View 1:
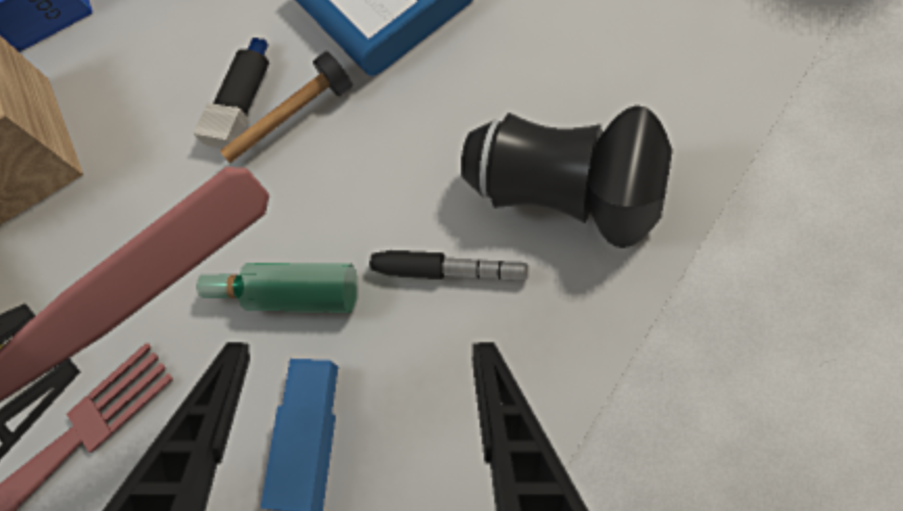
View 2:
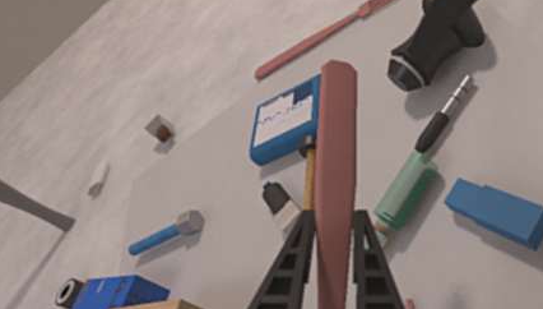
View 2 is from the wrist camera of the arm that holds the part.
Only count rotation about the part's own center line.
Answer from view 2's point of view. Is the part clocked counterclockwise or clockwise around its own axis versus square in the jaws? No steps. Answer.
clockwise
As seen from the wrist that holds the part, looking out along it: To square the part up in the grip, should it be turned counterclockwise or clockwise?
counterclockwise
